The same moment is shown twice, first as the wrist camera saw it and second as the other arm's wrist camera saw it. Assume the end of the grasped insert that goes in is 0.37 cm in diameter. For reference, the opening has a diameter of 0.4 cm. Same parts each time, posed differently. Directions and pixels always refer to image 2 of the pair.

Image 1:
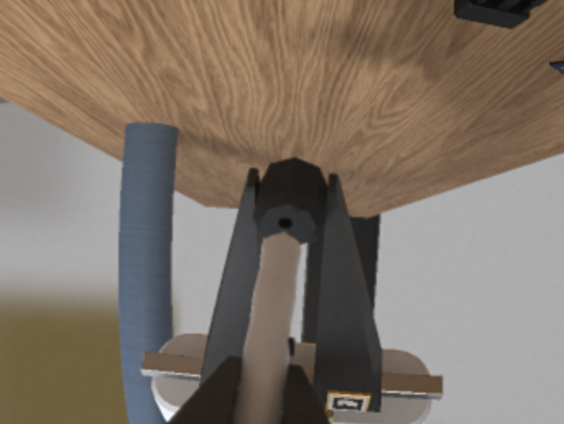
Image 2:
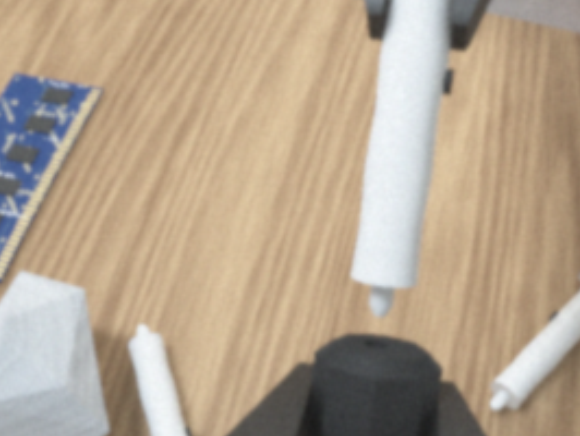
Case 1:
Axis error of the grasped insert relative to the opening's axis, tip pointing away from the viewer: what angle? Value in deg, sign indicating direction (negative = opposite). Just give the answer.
0

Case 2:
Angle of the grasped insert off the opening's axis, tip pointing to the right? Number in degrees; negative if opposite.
0
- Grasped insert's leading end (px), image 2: [379, 315]
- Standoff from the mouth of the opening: 0.45 cm

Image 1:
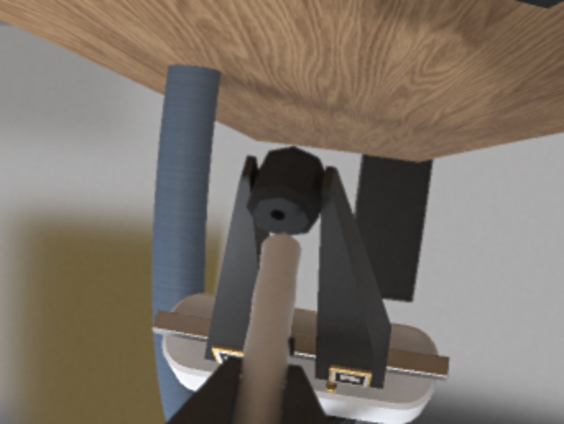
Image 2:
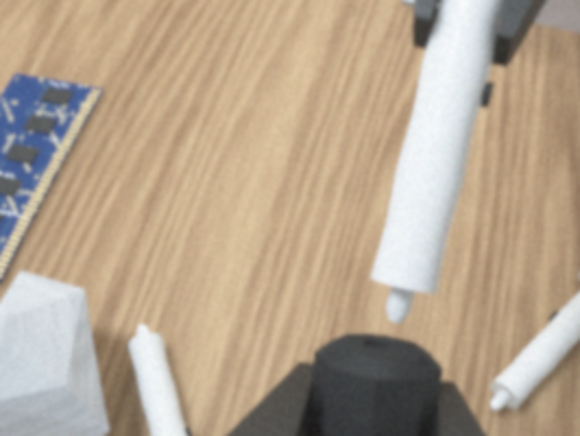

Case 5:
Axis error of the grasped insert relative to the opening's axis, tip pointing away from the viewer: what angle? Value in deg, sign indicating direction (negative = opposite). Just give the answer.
-6

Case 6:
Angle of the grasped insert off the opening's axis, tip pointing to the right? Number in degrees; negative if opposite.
-6
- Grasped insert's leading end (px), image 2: [395, 321]
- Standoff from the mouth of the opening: 0.44 cm
